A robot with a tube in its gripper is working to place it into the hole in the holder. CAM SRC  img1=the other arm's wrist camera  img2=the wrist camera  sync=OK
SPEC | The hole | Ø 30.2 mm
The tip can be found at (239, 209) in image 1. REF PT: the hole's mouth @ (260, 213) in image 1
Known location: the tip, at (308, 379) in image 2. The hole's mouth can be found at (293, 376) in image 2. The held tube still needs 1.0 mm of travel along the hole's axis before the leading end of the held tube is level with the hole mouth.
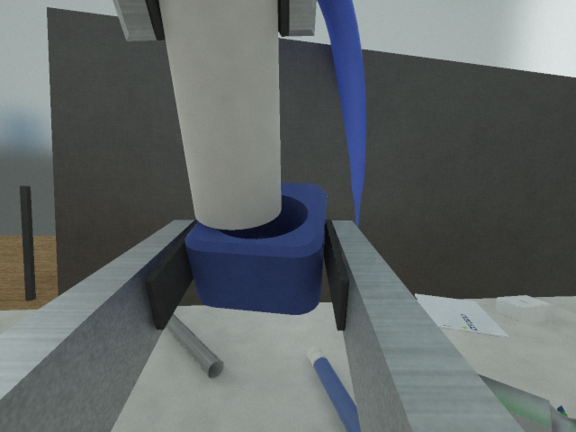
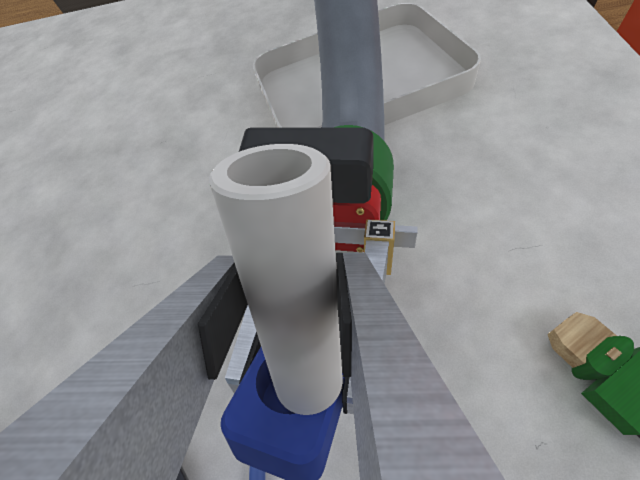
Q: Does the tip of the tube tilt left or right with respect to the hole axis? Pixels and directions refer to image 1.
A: Left
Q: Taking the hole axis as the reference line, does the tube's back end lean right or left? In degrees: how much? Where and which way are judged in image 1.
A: 2° right
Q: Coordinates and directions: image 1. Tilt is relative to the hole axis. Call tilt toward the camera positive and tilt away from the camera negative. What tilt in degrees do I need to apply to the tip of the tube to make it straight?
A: -2°
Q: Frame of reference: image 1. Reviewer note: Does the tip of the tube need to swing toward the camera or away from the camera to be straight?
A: The tip needs to swing 2° away from the camera.
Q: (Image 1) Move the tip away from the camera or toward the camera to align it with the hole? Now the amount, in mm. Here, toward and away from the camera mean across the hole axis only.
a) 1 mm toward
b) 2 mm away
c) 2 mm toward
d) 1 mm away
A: c
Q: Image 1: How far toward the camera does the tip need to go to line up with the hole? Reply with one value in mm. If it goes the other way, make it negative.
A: 2
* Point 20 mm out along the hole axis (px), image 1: (255, 150)
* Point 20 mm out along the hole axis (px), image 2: (287, 346)
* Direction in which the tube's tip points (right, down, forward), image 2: [0.06, 0.78, 0.62]
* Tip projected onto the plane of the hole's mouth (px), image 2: (308, 381)
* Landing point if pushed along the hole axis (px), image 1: (239, 212)
